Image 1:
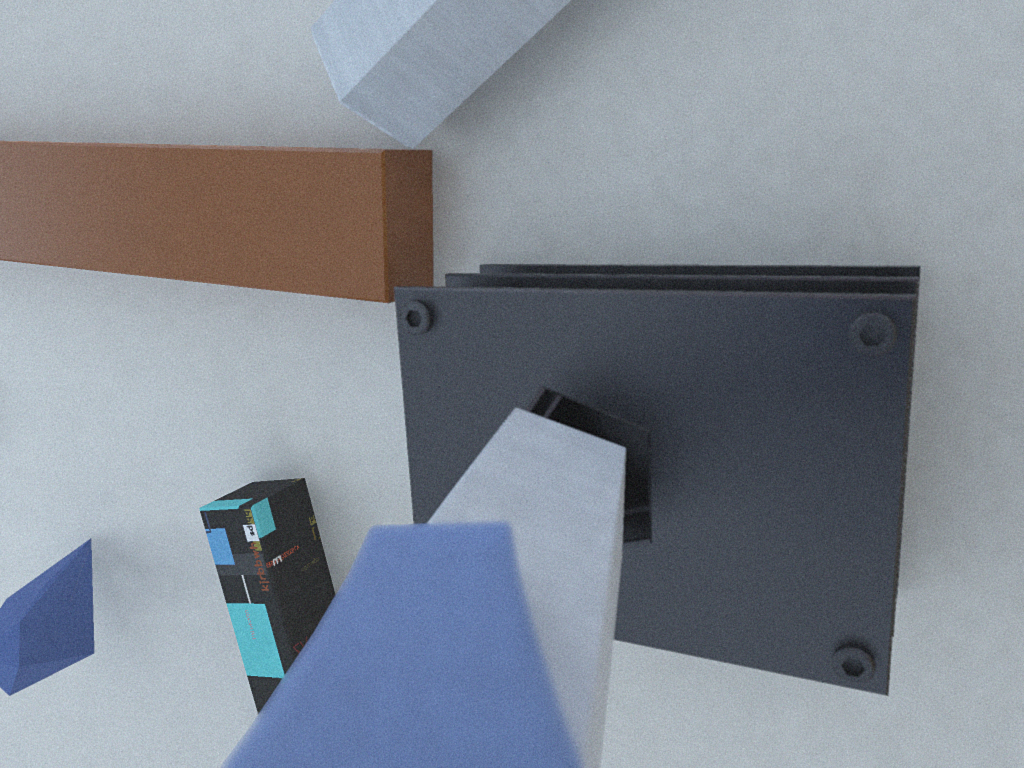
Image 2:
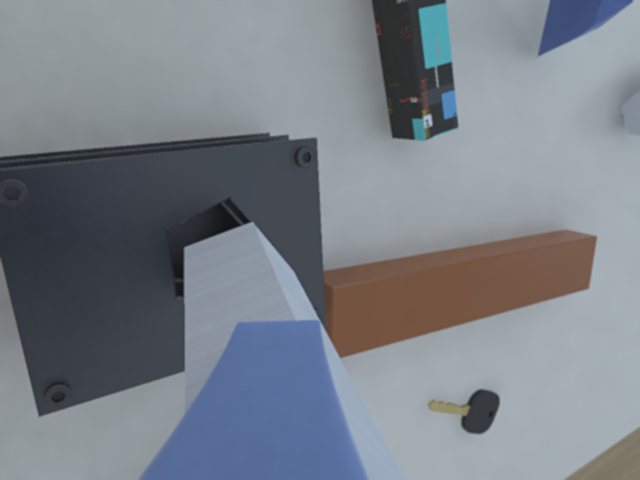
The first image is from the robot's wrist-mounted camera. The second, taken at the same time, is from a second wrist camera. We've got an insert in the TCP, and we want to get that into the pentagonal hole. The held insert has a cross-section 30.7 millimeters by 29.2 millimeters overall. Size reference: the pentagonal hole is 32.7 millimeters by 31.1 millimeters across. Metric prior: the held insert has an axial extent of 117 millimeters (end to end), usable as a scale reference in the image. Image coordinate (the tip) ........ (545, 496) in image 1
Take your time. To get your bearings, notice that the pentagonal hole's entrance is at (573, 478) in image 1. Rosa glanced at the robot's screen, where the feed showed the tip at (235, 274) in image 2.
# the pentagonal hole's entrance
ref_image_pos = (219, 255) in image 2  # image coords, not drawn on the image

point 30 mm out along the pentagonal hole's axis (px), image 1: (500, 545)
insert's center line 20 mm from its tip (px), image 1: (527, 541)
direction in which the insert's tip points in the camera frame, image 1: [0.17, -0.20, 0.97]
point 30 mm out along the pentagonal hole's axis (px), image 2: (260, 284)
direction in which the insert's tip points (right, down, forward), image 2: [-0.25, -0.32, 0.91]
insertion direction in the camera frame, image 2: [-0.51, -0.22, 0.83]
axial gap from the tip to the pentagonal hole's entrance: 14.0 mm
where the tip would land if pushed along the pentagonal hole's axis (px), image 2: (218, 261)
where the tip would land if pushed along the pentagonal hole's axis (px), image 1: (576, 469)
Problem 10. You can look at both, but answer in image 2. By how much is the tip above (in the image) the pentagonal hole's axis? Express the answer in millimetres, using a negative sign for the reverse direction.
-2.0
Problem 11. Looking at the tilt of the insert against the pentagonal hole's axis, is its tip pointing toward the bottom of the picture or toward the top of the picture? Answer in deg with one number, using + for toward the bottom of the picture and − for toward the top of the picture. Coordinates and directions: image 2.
-4
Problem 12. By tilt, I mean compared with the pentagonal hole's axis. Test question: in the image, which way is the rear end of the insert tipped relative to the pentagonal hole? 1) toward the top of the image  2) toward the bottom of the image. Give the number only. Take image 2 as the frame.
2
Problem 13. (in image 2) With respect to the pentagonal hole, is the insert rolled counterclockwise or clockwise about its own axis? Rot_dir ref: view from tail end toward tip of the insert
clockwise
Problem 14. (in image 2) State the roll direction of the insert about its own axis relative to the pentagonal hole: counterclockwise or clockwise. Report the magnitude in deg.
clockwise, 2°
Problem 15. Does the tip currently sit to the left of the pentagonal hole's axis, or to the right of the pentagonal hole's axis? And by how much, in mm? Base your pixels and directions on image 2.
left, 0.5 mm
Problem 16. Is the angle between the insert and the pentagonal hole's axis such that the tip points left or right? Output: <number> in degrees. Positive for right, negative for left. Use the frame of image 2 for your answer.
16
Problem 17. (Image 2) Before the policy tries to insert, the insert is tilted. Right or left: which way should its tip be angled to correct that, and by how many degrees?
Left, 16 degrees
